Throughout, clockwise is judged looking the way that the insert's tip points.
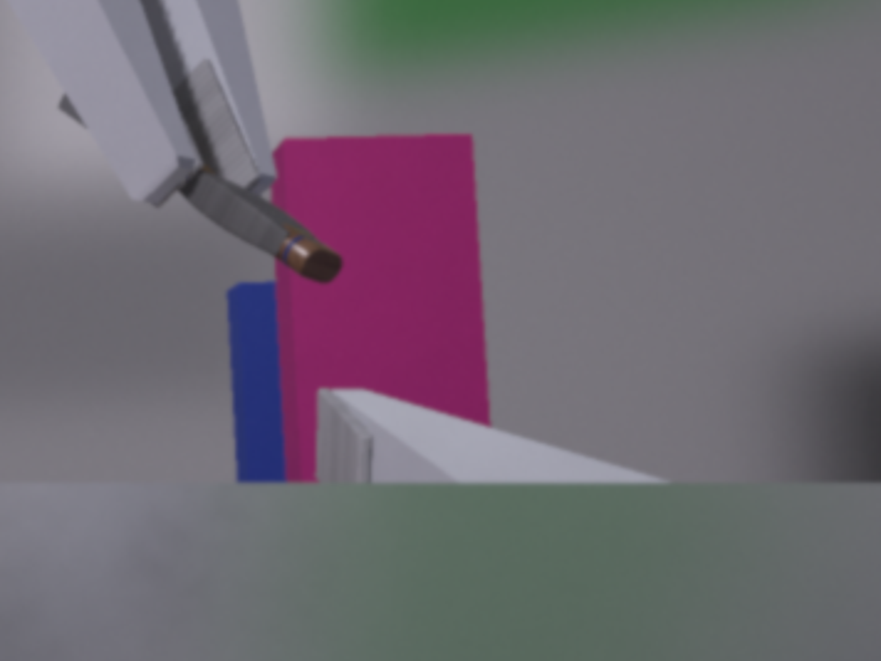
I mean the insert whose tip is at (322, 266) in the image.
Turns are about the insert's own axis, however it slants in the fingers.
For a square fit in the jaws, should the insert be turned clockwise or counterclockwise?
clockwise
